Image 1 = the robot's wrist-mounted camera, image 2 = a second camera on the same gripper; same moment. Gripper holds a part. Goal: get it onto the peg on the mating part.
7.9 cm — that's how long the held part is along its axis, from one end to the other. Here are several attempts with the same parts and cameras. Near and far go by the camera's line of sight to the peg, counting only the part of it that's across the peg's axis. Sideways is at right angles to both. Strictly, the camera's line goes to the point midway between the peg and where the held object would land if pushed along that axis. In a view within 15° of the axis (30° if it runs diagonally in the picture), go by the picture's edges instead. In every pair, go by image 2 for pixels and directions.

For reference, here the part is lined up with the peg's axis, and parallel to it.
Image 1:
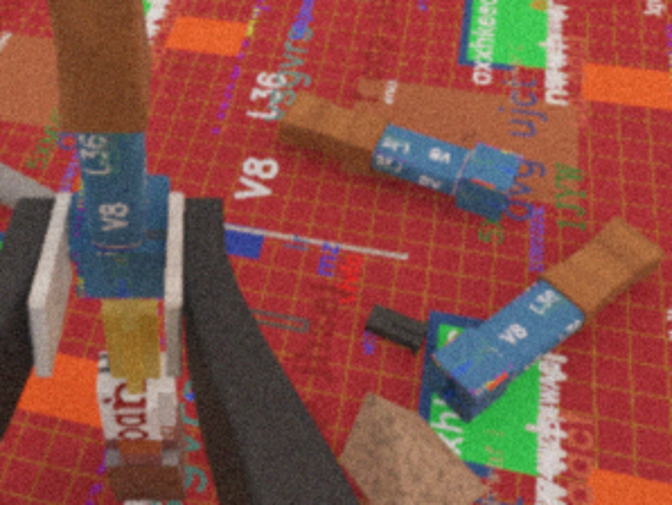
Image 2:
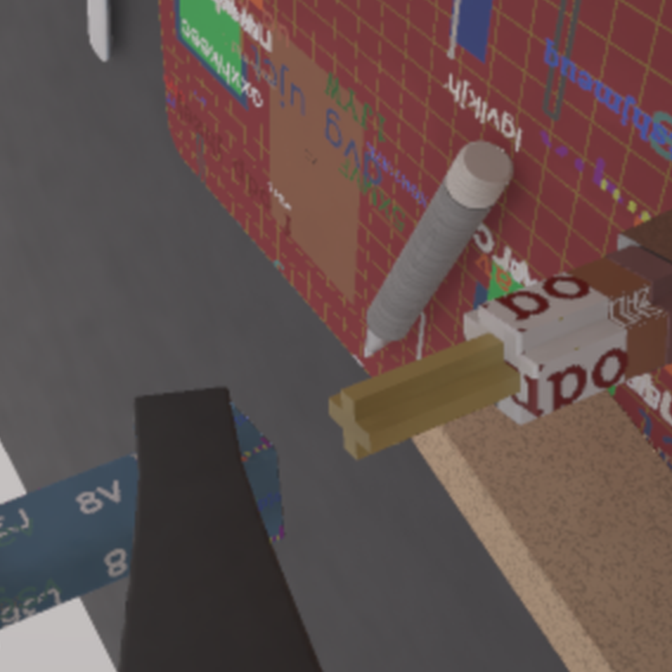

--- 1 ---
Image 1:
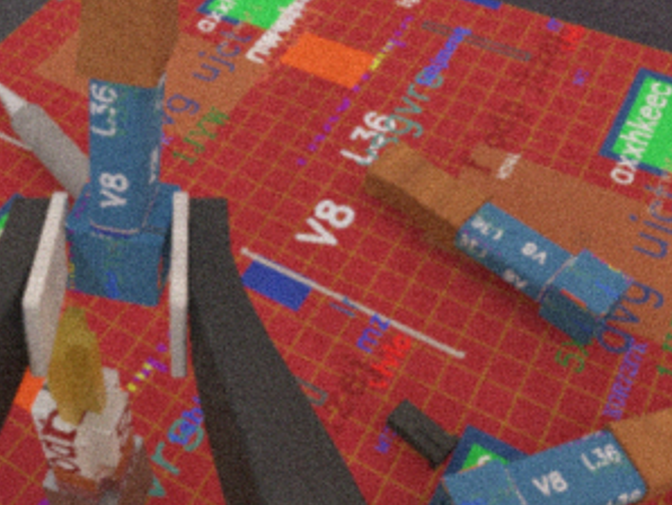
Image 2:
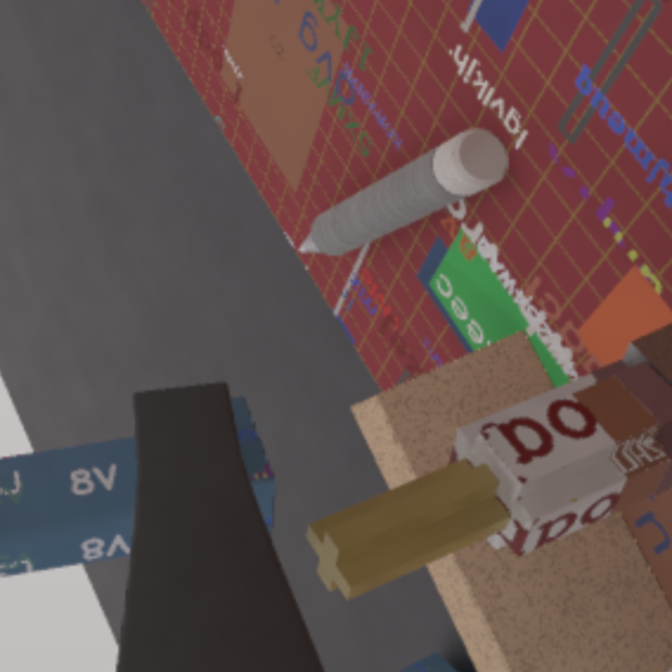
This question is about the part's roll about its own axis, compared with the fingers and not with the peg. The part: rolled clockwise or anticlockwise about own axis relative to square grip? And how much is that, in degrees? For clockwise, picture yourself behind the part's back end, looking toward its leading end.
12° clockwise

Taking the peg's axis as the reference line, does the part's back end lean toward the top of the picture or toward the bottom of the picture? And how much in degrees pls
12° up

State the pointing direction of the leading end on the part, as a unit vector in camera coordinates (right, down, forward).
[0.99, -0.13, 0.11]

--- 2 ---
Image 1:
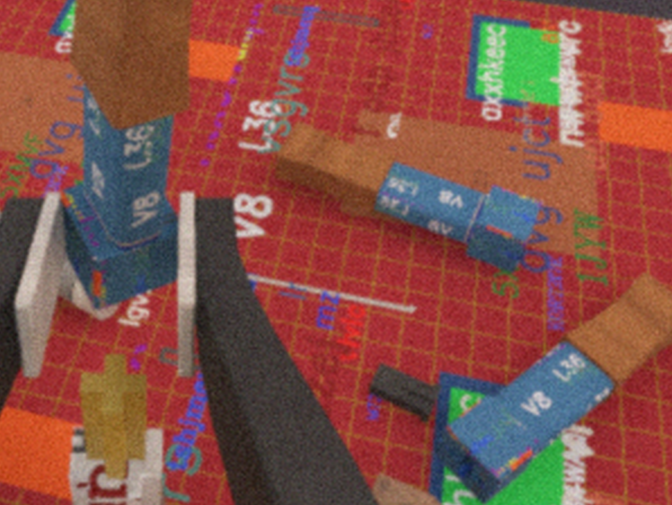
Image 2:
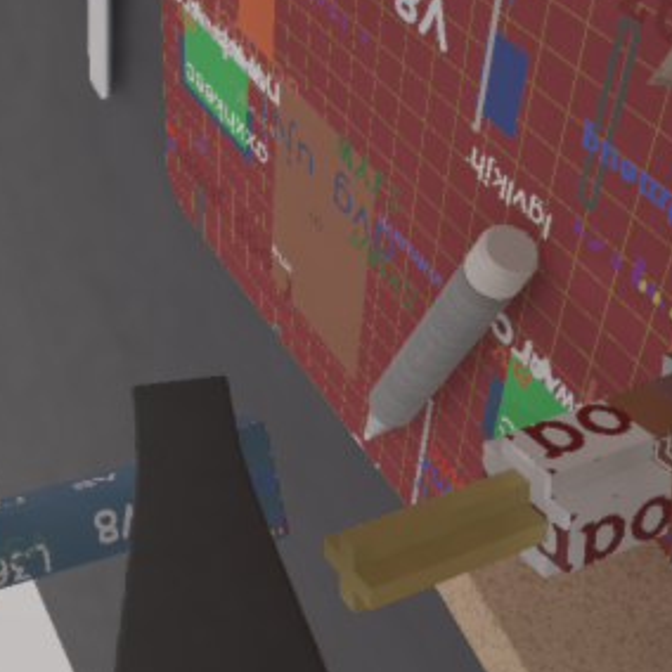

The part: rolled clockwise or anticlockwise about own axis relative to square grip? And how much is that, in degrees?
28° anticlockwise

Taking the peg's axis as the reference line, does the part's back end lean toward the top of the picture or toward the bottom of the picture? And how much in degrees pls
3° up

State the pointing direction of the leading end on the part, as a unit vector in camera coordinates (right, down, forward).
[0.94, -0.17, 0.29]
